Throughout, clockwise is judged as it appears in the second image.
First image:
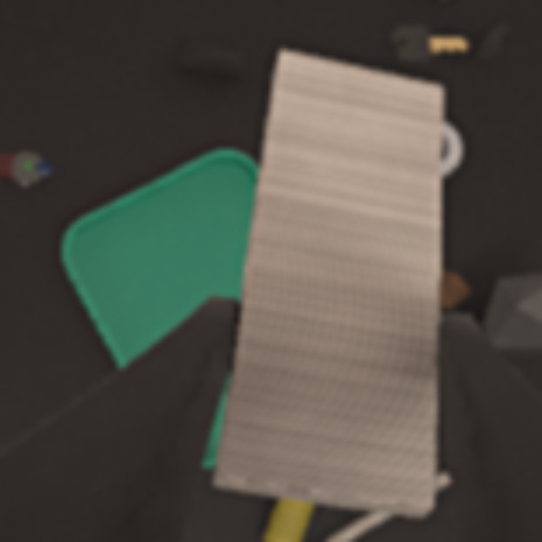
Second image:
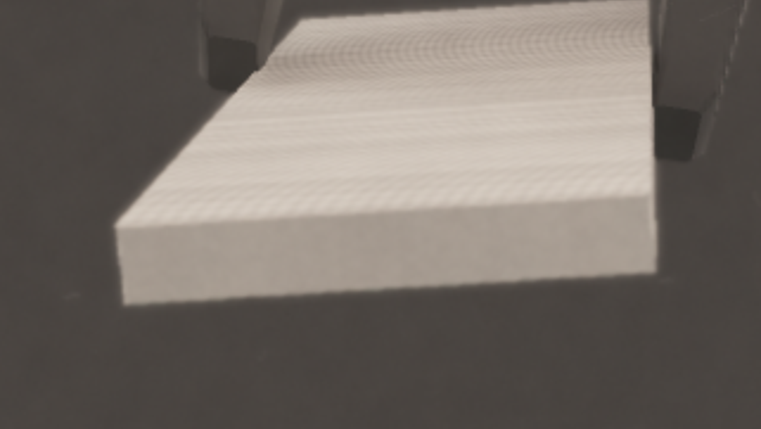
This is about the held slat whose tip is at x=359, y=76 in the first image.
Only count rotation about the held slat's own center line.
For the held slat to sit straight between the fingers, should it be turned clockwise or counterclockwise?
Clockwise
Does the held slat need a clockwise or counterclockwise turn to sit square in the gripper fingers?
Clockwise
